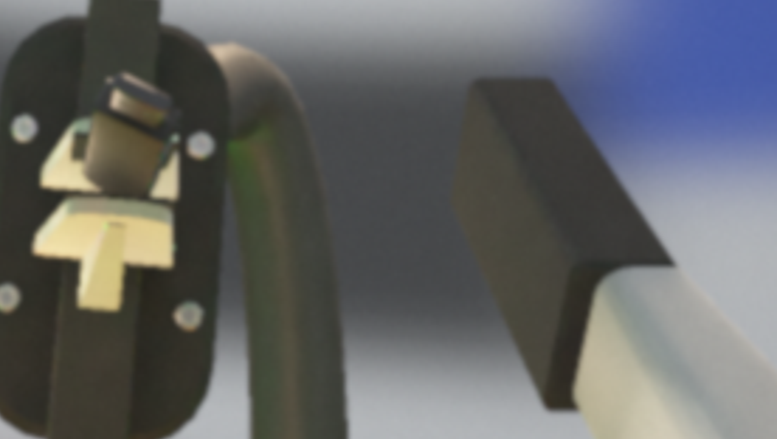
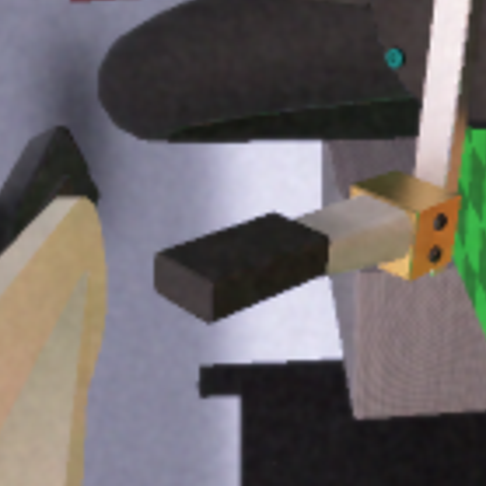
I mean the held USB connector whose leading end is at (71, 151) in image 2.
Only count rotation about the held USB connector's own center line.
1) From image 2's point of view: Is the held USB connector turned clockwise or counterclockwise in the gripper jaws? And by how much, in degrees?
Counterclockwise, 22 degrees
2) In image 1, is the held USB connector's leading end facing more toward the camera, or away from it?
Toward
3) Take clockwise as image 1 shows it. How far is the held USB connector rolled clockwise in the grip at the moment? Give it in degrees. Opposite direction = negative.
22
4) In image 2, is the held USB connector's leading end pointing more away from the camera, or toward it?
Away
